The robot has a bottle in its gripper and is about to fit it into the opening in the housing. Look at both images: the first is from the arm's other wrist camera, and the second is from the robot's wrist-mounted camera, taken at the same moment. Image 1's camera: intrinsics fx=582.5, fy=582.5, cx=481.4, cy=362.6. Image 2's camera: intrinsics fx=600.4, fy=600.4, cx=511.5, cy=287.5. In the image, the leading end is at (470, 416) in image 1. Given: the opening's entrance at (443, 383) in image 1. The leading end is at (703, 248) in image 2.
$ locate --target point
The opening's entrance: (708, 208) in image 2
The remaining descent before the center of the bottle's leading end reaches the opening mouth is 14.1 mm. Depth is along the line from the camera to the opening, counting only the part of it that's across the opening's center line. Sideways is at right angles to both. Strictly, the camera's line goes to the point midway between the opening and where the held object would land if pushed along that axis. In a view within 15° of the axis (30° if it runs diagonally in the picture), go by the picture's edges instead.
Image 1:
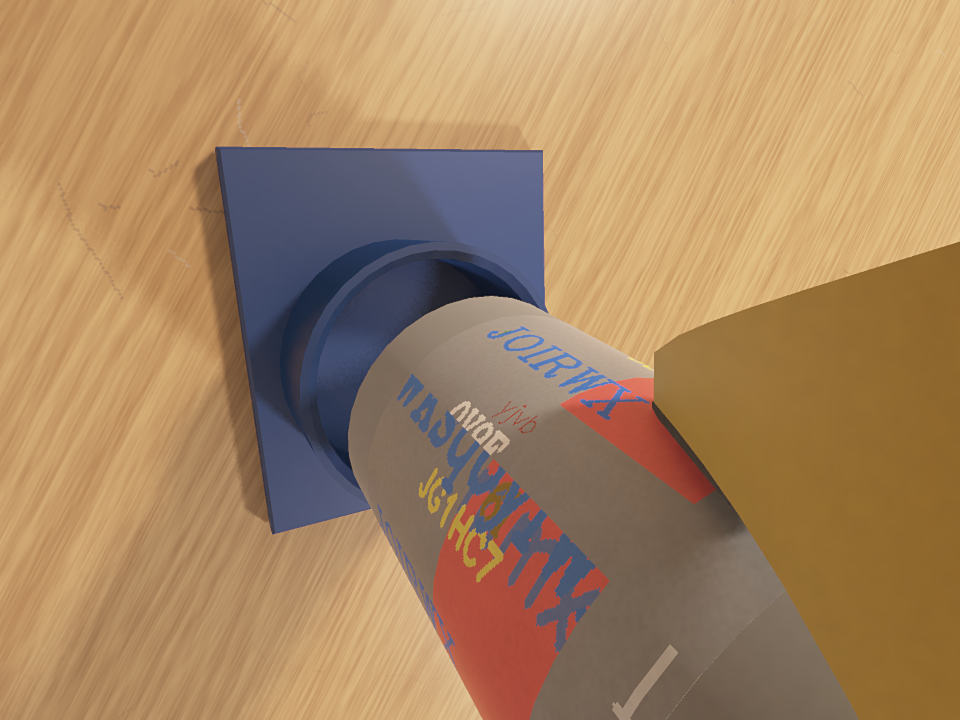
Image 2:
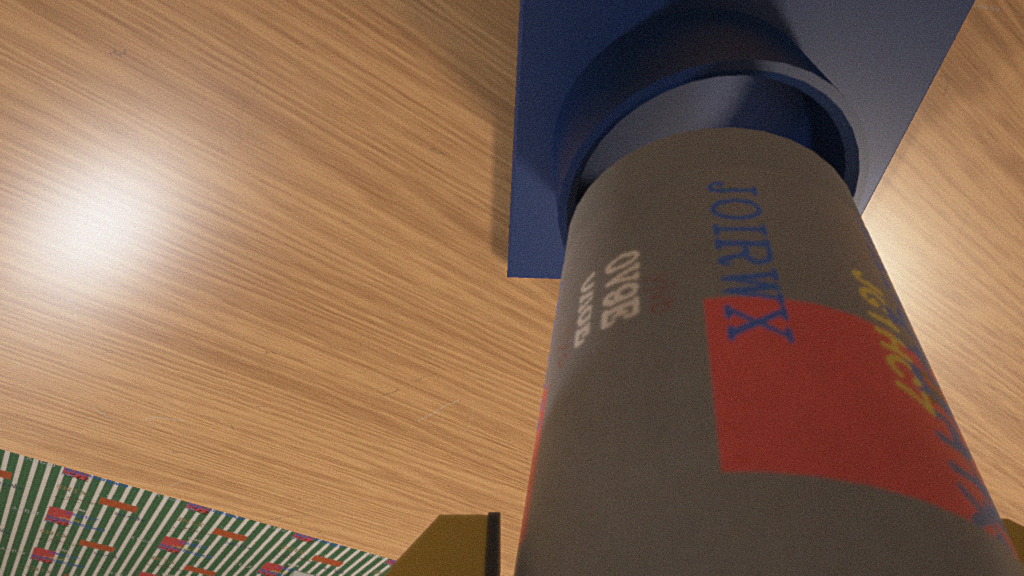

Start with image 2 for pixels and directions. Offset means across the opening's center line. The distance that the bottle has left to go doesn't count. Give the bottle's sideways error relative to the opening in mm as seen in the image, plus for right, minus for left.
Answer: -4 mm
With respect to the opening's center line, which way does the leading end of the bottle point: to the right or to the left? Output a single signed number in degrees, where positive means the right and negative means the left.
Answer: 8
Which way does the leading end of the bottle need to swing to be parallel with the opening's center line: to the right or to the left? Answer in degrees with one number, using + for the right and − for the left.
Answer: -8
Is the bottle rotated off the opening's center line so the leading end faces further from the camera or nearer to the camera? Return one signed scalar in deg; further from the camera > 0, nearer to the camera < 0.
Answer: 5
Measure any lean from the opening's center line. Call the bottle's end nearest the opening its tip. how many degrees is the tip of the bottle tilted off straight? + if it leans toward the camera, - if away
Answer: -5°
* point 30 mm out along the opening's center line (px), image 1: (503, 419)
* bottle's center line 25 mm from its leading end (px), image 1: (529, 474)
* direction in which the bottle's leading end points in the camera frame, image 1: [-0.45, -0.36, 0.82]
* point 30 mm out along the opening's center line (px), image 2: (746, 301)
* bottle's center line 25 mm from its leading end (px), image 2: (713, 335)
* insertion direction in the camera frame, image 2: [0.00, -0.67, 0.74]
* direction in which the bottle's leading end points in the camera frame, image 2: [0.16, -0.66, 0.73]
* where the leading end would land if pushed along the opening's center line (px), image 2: (688, 209)
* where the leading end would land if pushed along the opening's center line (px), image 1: (445, 399)
